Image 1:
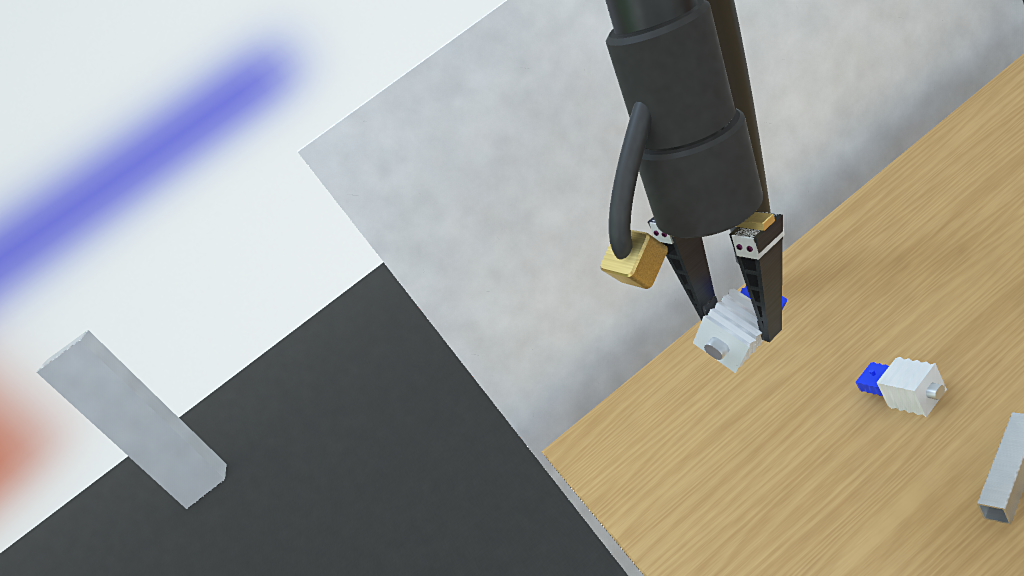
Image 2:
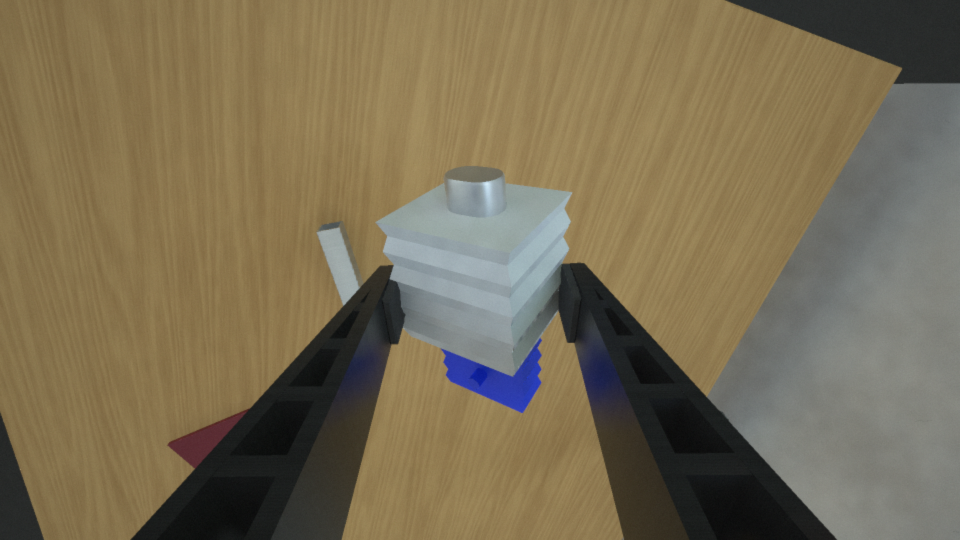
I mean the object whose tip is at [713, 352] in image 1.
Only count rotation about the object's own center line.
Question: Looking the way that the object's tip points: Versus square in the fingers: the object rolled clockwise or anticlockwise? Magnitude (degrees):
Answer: 31 degrees anticlockwise
